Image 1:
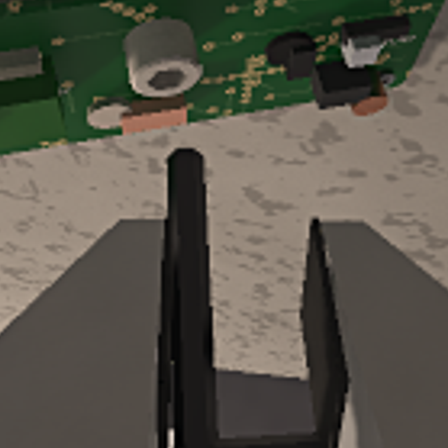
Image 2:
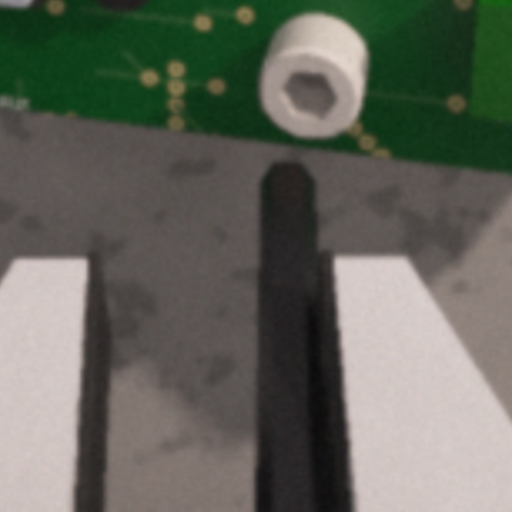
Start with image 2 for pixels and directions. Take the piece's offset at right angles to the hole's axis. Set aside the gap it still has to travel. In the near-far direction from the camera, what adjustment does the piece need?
Move it nearer the camera.
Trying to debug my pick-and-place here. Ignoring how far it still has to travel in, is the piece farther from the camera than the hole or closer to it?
Farther
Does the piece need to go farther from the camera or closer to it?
Closer to the camera, by 1 mm.
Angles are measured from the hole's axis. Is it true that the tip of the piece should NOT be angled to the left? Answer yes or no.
yes
